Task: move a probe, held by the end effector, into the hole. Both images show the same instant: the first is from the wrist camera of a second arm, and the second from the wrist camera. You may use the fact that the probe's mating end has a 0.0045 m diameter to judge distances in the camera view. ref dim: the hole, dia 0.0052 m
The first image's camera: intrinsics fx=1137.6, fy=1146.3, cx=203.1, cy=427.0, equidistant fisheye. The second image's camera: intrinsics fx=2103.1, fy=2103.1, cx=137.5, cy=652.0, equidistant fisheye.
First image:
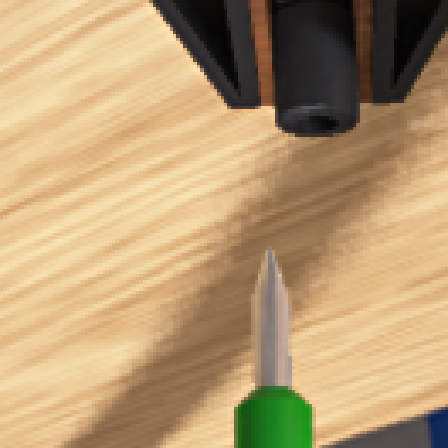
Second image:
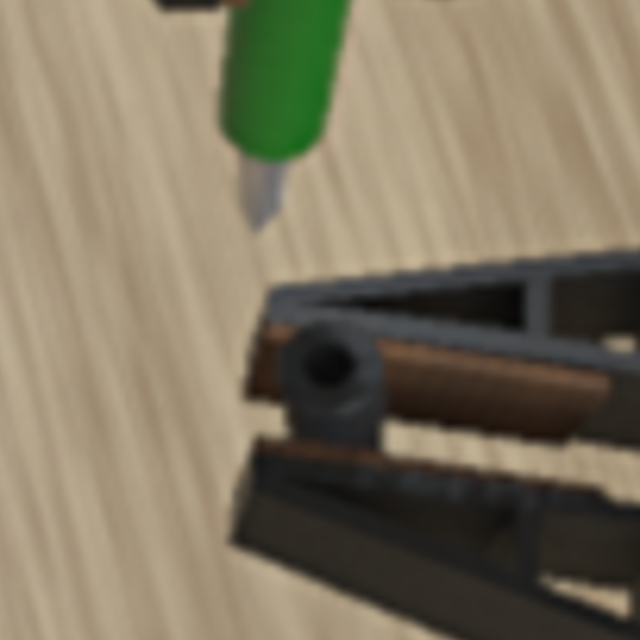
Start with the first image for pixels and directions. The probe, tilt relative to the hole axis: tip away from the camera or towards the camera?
away

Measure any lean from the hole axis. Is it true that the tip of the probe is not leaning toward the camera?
Yes

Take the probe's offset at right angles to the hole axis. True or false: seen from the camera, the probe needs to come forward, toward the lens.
True

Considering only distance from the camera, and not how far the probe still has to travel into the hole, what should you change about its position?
Move it closer to the camera

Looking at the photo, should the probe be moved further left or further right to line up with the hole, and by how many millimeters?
Further right, 6.5 mm

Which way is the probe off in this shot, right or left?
It's off to the left.
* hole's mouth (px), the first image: (317, 124)
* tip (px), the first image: (269, 248)
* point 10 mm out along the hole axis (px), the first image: (321, 203)
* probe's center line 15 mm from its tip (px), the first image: (272, 365)
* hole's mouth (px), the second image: (329, 364)
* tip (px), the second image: (254, 231)
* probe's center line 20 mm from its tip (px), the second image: (272, 116)
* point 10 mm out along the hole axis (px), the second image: (324, 316)
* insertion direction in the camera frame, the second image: [0.12, 0.32, 0.94]
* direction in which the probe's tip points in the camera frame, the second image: [-0.02, 0.30, 0.95]
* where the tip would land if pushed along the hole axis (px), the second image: (264, 300)
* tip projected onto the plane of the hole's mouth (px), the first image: (265, 145)
